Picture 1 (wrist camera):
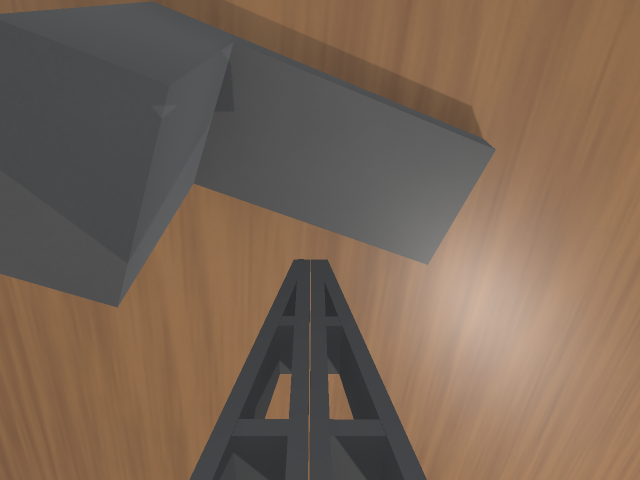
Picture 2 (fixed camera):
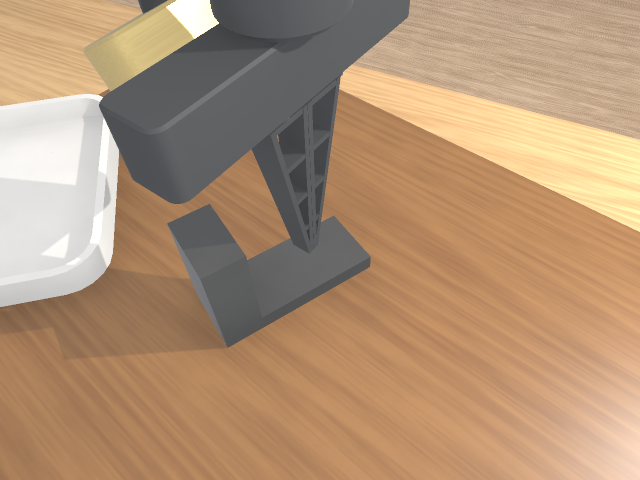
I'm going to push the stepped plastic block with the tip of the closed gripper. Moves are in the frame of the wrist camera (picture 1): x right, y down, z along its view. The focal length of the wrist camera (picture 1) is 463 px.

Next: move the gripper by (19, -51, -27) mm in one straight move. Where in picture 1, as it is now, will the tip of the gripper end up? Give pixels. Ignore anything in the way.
(417, 0)

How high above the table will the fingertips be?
50 mm

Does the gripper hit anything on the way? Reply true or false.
false
